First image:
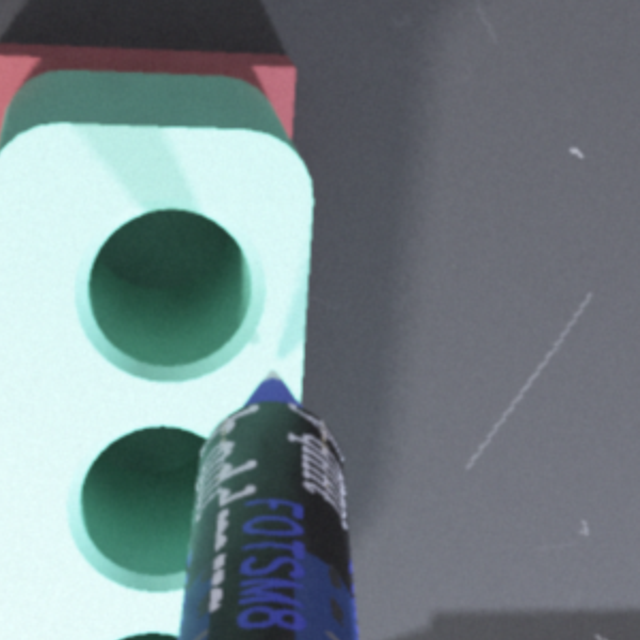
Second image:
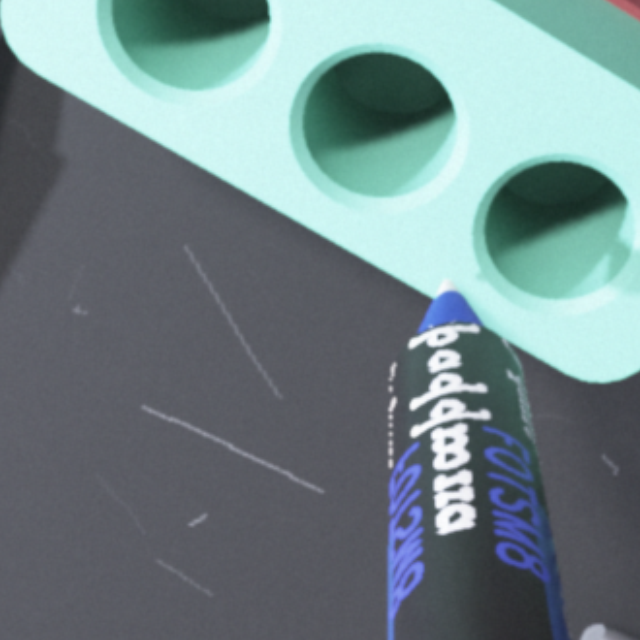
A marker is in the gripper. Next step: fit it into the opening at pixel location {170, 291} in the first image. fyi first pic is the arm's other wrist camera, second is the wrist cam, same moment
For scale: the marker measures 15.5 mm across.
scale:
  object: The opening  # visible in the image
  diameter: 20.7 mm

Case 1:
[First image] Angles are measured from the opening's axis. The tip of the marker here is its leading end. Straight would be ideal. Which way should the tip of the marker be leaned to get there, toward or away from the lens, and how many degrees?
Toward the lens, 3°
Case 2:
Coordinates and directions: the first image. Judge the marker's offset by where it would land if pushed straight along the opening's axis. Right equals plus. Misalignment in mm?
10 mm
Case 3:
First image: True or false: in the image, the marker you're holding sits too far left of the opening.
False
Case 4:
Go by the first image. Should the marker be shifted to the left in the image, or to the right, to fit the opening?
It should be shifted to the left.
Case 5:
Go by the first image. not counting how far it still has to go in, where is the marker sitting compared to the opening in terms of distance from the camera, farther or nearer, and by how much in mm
farther, 13 mm
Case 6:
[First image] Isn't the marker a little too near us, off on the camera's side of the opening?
No
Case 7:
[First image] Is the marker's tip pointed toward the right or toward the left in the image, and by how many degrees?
Toward the right, 6°
